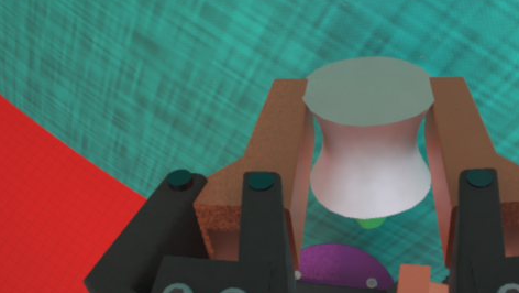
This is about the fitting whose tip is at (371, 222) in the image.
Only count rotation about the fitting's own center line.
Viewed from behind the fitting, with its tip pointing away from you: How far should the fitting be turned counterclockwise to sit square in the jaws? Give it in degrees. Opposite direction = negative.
-17

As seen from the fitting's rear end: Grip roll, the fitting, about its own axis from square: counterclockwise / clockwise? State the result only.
counterclockwise
